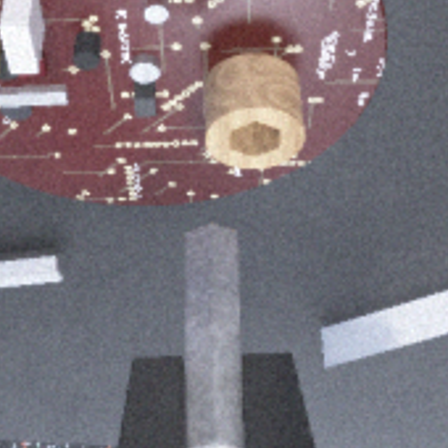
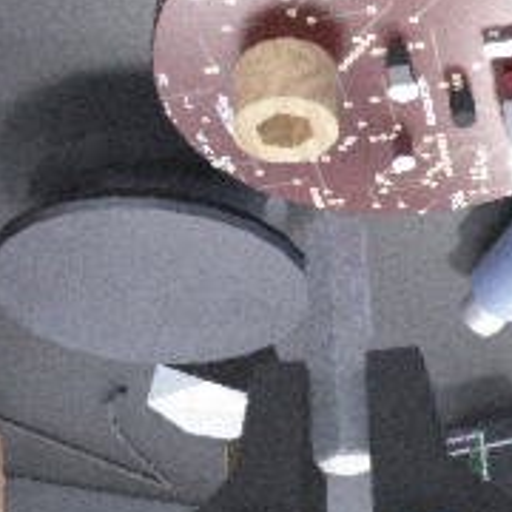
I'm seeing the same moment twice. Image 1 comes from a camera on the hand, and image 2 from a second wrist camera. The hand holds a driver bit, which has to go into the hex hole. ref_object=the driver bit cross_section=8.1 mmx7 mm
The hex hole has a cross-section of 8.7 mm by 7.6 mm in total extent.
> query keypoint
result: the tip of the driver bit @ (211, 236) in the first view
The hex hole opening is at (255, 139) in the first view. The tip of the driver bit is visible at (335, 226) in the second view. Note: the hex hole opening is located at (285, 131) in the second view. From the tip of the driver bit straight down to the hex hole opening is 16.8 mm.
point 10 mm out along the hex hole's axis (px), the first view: (258, 194)
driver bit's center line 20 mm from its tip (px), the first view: (213, 369)
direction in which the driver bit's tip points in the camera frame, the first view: [-0.04, -0.85, 0.53]
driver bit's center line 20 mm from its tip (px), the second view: (342, 368)
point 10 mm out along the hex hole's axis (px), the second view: (284, 190)
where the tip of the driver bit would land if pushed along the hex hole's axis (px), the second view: (333, 123)
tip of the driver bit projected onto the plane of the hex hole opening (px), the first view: (209, 141)
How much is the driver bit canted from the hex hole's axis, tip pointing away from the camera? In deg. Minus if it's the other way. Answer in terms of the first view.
0
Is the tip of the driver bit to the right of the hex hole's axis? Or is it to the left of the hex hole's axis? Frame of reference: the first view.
left
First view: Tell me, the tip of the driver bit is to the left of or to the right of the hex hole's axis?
left
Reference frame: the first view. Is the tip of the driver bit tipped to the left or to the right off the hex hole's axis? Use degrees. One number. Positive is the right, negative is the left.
1
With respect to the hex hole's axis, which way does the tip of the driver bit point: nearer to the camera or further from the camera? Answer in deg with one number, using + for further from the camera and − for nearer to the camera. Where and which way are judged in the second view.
0
